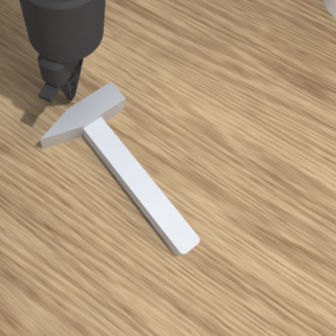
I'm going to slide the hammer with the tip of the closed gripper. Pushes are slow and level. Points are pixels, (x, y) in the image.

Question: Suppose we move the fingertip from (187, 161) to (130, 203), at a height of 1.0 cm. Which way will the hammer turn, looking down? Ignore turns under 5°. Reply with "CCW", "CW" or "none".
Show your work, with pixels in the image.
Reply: In the image, it goes mostly left.
The center of mass is at (92, 120).
The push's line passes below the center of mass.
Pushing left, below the center of mass, turns it clockwise.
Answer: CW
